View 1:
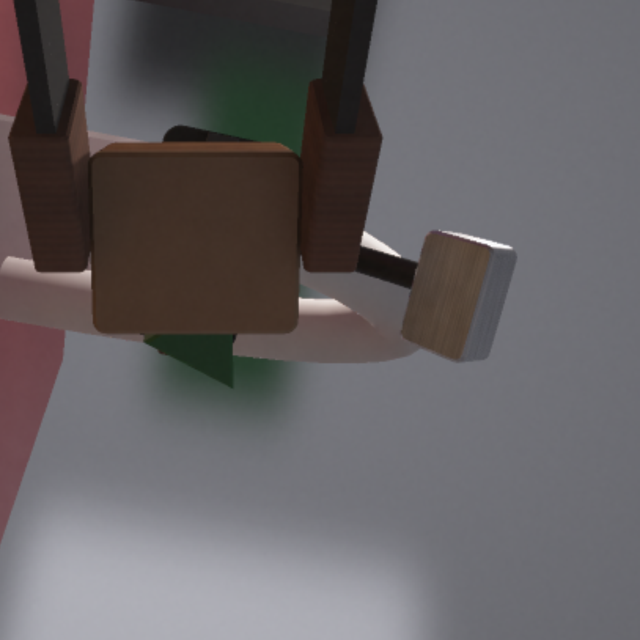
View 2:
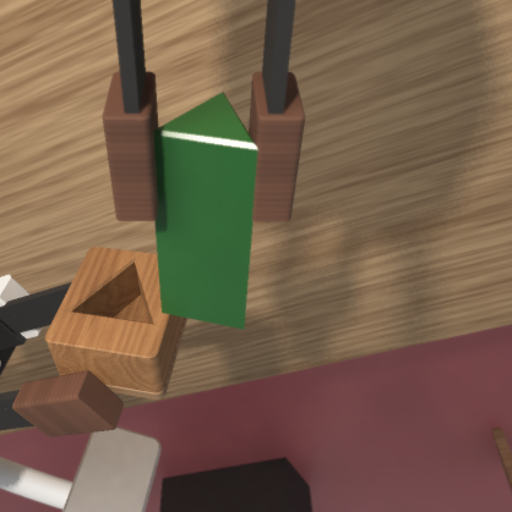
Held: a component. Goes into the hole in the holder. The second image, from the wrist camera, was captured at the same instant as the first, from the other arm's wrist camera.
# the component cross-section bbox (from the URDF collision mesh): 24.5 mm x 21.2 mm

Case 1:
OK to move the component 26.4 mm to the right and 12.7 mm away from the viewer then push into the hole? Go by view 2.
Not yet. That move goes the wrong way. Tilt the component's back end 3° to the left, pivoting on its tip. Shift the component 26.4 mm to the left and 12.7 mm away from the viewer. Then slide it straight in.

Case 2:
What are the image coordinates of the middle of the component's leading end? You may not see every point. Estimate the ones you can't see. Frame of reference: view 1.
[202, 341]

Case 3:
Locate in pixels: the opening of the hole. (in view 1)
[195, 222]

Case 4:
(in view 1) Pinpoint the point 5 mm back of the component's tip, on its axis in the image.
[202, 335]

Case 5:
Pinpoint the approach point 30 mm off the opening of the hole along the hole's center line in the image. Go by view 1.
[195, 201]

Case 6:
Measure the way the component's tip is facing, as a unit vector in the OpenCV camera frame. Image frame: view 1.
[0.00, 0.15, -0.99]

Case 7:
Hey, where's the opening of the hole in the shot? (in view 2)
[119, 296]

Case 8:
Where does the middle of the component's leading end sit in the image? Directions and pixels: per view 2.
[208, 303]

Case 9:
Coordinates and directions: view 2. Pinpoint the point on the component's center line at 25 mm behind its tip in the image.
[208, 245]

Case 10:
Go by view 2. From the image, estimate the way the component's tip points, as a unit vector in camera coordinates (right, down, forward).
[0.00, 0.76, 0.65]

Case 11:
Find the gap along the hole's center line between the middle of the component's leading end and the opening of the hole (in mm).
4.7 mm

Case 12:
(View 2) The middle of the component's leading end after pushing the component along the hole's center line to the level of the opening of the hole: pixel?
[208, 313]

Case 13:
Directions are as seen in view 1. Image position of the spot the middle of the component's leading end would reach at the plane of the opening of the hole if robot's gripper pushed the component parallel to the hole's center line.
[202, 348]

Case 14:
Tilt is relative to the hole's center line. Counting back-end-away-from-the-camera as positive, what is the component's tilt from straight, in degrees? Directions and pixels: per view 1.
3 degrees

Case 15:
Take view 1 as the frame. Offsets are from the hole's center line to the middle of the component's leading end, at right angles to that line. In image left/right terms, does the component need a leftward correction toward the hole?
Yes
